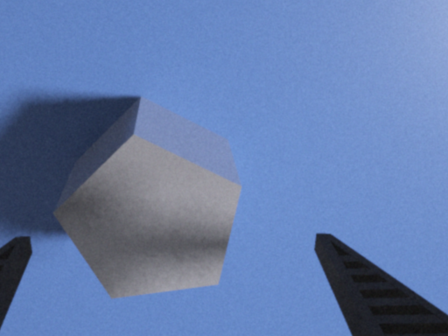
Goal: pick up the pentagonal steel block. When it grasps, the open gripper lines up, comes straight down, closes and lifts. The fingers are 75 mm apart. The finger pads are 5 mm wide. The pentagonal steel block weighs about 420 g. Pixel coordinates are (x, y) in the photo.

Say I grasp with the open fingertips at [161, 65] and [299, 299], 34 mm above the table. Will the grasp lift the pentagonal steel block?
No.
